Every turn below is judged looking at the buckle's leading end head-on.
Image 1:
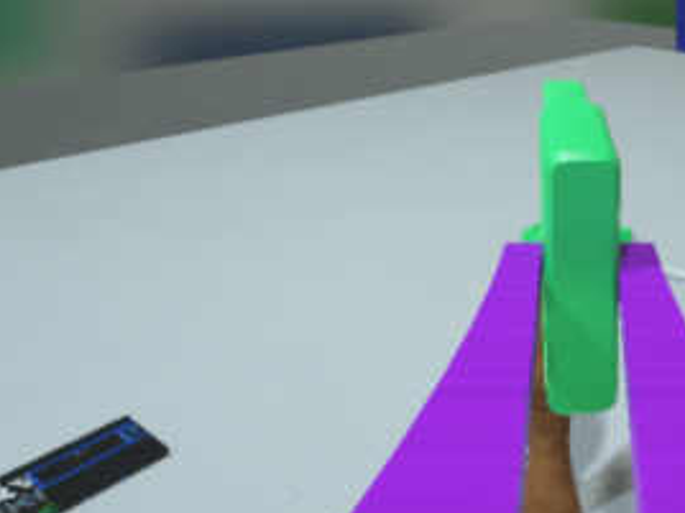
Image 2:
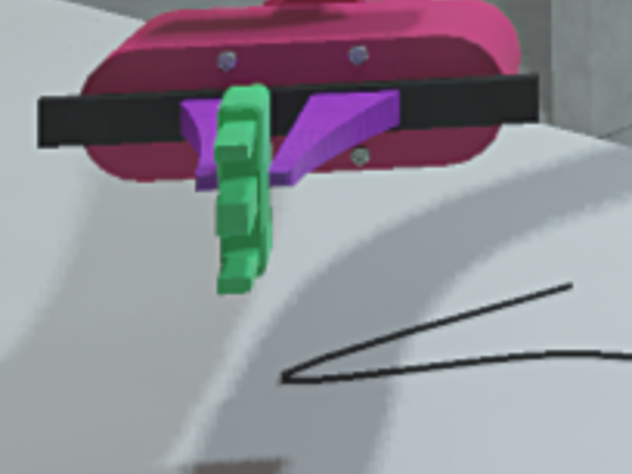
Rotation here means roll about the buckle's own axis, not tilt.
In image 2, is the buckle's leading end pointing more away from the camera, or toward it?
toward
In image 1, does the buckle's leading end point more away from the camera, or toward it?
away
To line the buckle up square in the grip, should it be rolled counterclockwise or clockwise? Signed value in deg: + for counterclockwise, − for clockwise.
0
